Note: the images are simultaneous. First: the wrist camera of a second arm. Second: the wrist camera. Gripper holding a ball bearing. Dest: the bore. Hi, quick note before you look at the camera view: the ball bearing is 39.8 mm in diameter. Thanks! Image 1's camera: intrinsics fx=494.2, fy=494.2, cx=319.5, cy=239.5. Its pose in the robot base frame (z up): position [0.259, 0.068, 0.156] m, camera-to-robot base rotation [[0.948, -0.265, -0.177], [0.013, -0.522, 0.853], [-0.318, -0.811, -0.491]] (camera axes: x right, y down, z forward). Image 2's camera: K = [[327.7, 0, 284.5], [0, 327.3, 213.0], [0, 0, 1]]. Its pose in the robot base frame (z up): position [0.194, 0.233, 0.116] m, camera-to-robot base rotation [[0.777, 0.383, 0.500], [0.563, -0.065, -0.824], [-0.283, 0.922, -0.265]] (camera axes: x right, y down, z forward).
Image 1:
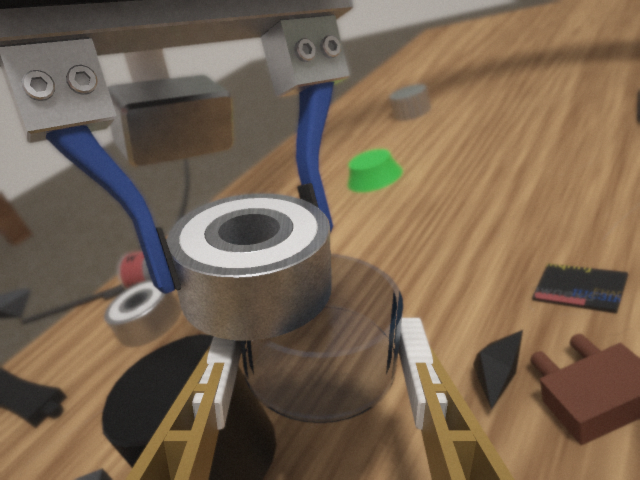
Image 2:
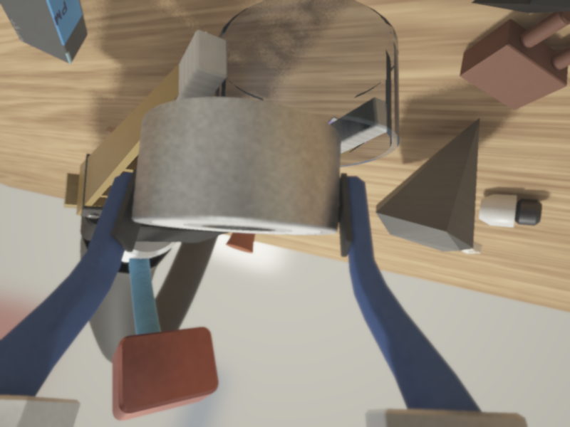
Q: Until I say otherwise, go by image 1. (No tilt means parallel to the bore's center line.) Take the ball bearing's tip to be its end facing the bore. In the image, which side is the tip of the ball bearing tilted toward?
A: Right
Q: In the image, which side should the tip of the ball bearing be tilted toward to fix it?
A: Left
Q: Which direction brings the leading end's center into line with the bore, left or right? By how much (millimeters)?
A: 16.6 mm right
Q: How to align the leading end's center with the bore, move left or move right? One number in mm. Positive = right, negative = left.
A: 16.6
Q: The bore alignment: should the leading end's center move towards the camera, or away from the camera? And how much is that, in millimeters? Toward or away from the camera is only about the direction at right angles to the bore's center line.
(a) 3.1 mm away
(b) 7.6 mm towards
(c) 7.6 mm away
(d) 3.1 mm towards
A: d
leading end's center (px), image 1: (256, 288)
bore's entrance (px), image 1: (320, 297)
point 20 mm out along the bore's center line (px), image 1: (320, 232)
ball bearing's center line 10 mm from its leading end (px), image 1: (252, 256)
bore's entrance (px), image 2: (304, 148)
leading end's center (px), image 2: (244, 141)
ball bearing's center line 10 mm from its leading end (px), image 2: (241, 187)
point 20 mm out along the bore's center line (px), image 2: (302, 231)
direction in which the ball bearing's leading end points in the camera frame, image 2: [0.05, -0.99, 0.11]
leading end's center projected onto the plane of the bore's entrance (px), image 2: (245, 132)
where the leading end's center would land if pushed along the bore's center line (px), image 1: (257, 293)
